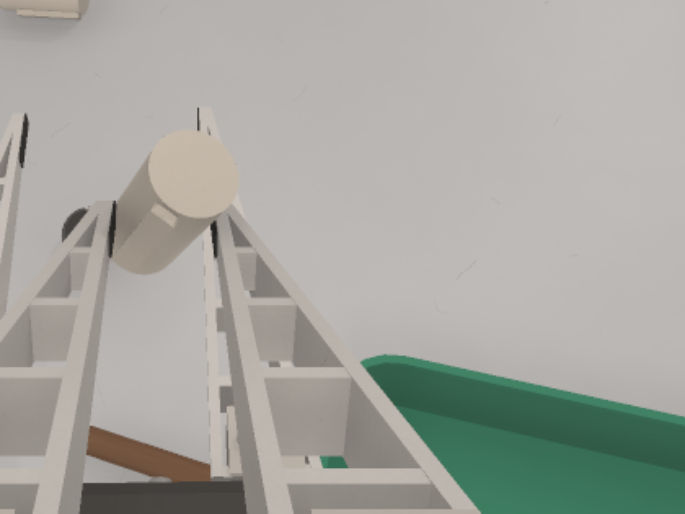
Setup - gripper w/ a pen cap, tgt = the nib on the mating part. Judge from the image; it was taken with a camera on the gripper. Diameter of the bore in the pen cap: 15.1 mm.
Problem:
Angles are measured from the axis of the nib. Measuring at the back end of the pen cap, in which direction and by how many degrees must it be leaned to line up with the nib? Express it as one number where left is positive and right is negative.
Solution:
+14°

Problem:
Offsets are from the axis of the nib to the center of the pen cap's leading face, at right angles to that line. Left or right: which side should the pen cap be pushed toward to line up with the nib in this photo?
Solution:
left

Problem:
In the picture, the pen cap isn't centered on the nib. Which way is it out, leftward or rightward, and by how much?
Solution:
Rightward, 12.9 mm

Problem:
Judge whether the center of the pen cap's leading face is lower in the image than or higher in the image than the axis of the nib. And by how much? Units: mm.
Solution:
Lower, 1.3 mm

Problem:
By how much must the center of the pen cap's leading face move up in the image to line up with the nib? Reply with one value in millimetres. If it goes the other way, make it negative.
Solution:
1.3

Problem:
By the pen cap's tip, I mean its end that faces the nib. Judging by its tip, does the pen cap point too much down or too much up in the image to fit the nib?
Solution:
down

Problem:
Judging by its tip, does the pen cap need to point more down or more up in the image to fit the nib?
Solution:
up

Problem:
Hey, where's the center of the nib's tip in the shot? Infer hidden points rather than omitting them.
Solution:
(87, 232)

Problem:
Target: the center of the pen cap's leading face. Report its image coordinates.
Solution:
(140, 237)

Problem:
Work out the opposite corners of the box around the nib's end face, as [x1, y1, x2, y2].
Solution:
[78, 223, 95, 240]

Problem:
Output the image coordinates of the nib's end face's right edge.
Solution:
(95, 232)

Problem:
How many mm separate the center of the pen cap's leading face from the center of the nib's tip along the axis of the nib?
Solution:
Can't tell exactly from nearly end-on: roughly 0 to 14 mm. A side view would settle it.

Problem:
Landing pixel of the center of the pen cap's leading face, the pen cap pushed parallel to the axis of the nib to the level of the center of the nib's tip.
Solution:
(140, 237)

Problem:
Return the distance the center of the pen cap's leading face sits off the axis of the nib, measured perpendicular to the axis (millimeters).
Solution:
12.9 mm
